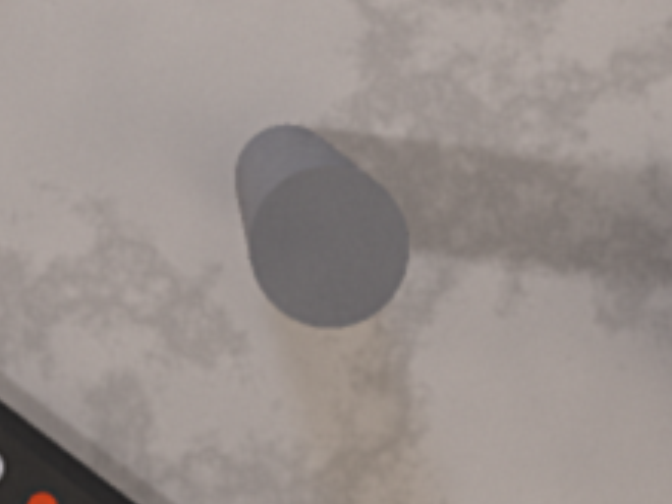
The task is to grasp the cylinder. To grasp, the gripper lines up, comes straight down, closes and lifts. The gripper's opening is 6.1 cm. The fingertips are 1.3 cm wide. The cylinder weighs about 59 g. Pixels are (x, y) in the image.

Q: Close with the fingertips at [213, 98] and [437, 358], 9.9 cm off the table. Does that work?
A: Yes.
